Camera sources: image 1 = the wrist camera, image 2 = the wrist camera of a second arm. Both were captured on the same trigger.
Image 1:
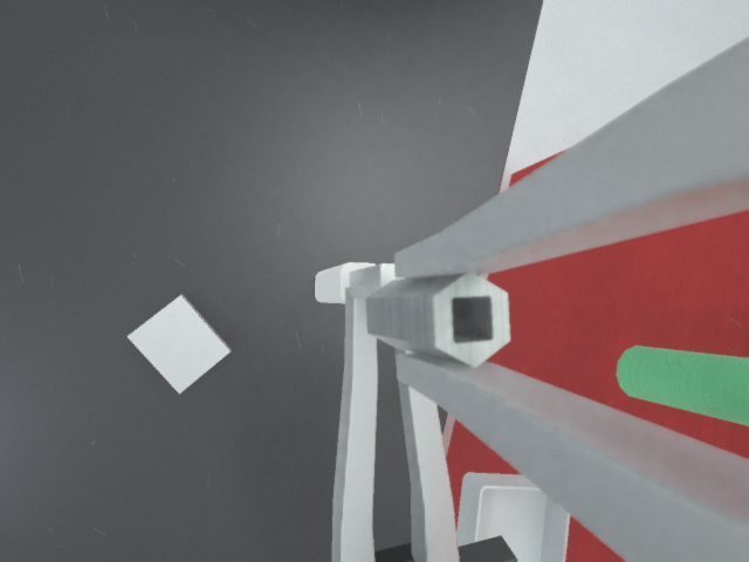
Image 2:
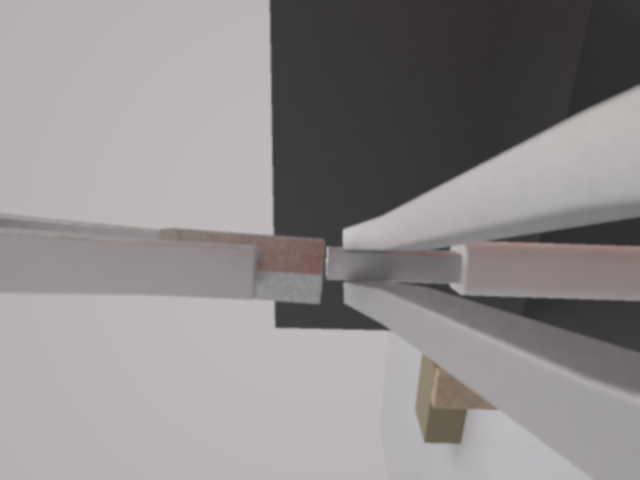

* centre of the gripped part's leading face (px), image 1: (394, 313)
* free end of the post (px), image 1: (395, 279)
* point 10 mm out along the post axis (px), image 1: (406, 277)
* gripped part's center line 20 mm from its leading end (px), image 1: (421, 315)
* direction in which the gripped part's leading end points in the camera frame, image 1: [-0.32, 0.04, 0.95]
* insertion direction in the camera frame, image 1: [-0.28, 0.03, 0.96]
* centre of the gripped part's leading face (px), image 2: (322, 270)
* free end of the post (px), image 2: (326, 262)
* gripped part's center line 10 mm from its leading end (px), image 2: (289, 267)
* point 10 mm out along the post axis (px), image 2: (296, 261)
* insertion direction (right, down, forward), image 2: [1.00, 0.03, 0.00]
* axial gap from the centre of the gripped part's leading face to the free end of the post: 1 mm
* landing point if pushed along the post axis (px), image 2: (327, 270)
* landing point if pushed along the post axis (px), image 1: (393, 313)
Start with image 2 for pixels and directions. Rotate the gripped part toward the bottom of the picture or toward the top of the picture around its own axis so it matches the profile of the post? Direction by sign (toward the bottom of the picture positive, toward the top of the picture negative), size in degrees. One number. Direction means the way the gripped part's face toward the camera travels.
4
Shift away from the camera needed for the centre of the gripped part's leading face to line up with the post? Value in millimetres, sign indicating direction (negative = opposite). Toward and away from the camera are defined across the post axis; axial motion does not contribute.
11
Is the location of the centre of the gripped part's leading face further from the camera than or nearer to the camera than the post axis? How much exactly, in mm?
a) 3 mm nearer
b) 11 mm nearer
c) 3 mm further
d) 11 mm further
b
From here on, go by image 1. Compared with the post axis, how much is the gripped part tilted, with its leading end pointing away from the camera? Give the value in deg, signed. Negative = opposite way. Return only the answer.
-2
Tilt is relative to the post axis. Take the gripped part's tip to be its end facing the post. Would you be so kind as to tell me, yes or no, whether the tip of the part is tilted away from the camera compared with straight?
No
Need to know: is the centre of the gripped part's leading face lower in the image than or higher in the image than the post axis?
lower
